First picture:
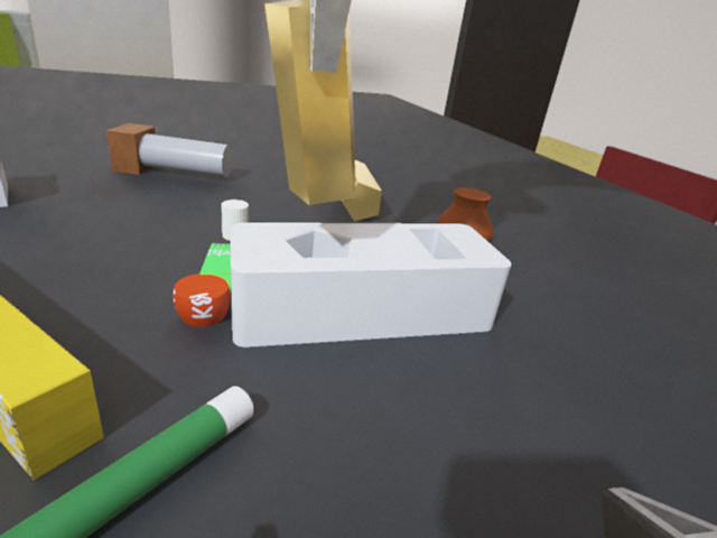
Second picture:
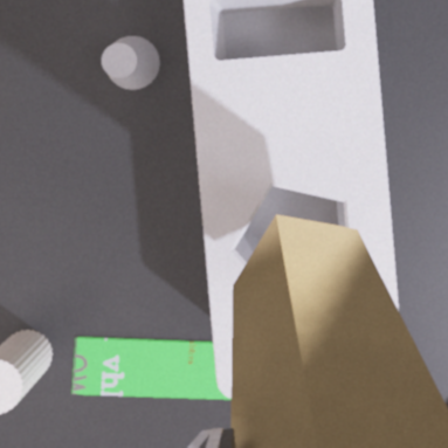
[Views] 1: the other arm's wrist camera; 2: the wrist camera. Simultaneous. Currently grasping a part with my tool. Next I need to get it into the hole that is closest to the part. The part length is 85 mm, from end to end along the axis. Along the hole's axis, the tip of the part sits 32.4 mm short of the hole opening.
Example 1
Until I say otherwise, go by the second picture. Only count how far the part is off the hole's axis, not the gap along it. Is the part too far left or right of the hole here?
right

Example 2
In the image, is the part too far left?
No

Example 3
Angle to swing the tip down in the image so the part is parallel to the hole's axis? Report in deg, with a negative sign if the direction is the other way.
9

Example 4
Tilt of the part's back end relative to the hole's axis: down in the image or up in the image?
Down

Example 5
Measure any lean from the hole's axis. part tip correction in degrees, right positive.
5

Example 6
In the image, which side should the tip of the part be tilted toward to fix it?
Right

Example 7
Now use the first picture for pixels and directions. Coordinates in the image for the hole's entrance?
(320, 243)

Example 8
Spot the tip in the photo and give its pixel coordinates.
(325, 189)

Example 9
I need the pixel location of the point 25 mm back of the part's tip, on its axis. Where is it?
(321, 142)

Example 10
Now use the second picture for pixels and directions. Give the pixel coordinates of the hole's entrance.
(296, 243)

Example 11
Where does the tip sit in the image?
(303, 275)

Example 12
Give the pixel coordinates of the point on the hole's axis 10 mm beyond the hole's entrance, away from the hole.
(297, 252)

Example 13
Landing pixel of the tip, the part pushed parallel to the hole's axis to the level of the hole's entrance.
(301, 244)

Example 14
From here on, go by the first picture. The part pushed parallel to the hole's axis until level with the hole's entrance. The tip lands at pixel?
(320, 244)
